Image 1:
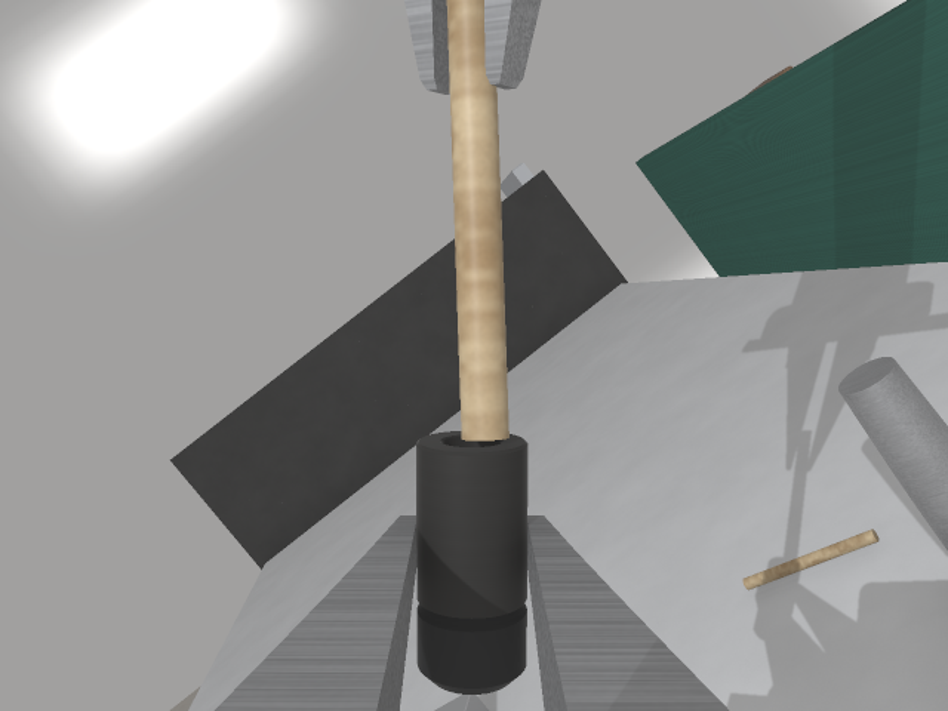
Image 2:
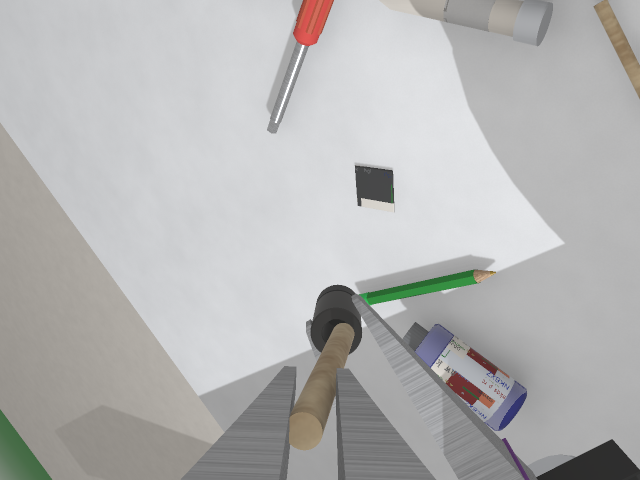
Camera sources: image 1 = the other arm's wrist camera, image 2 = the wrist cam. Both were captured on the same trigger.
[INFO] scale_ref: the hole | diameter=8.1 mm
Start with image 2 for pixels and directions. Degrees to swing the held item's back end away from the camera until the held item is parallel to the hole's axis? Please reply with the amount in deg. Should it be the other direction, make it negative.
+4
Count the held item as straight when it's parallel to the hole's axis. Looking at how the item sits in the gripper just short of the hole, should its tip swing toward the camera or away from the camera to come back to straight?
Its tip should swing 4° toward the camera.
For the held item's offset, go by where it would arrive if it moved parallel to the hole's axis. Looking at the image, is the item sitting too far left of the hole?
No
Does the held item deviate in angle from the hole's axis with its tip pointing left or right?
Right
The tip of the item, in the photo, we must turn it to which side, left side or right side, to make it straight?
left
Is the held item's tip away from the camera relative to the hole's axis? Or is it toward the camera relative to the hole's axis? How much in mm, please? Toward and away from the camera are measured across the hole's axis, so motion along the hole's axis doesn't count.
0.1 mm toward
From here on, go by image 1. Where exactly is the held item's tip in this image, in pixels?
(485, 438)
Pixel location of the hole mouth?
(471, 440)
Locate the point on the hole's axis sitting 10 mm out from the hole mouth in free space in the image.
(471, 366)
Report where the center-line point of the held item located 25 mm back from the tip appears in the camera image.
(479, 249)
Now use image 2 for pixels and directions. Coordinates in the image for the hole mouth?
(336, 333)
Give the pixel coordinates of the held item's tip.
(343, 333)
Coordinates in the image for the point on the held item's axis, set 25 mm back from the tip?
(333, 356)
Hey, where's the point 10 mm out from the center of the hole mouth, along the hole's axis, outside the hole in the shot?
(335, 344)
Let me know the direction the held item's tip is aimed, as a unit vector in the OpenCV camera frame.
[0.14, -0.05, 0.99]
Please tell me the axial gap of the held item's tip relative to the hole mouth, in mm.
0.5
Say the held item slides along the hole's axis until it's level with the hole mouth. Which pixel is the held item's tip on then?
(343, 333)
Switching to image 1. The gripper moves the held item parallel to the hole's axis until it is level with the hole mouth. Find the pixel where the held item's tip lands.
(485, 442)
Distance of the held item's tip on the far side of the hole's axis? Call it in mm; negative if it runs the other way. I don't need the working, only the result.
-1.0
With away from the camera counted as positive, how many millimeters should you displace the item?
1.0 mm
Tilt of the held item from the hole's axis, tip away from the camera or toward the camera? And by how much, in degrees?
6 deg toward
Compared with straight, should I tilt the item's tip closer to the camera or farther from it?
Farther from the camera.
